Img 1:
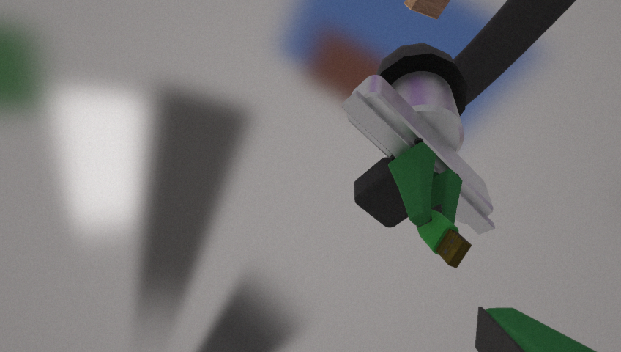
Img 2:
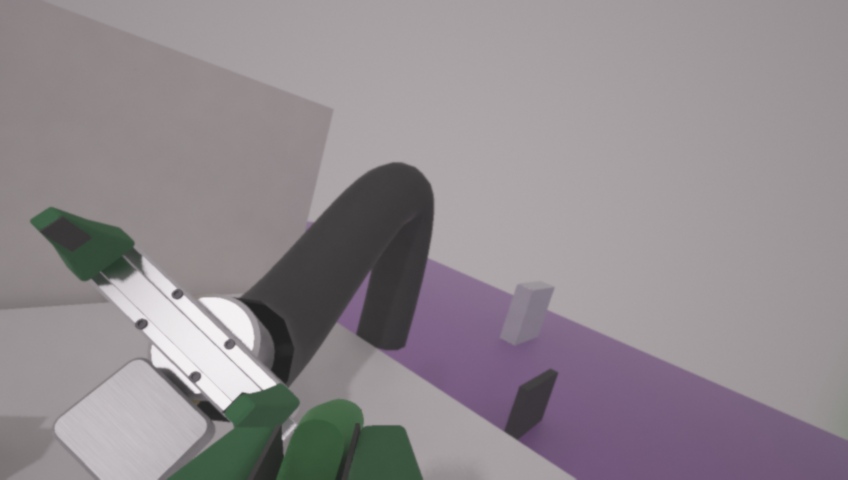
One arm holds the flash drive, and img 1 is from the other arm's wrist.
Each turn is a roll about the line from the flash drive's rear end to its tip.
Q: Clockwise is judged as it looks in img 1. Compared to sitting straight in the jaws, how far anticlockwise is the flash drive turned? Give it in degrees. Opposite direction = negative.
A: +17
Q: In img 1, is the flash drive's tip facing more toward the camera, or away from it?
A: Toward
